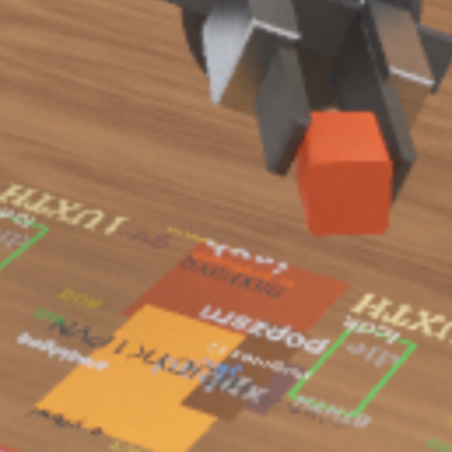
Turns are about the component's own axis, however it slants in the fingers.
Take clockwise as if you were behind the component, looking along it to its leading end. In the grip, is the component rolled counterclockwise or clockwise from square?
clockwise

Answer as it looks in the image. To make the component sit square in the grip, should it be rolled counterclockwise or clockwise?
clockwise
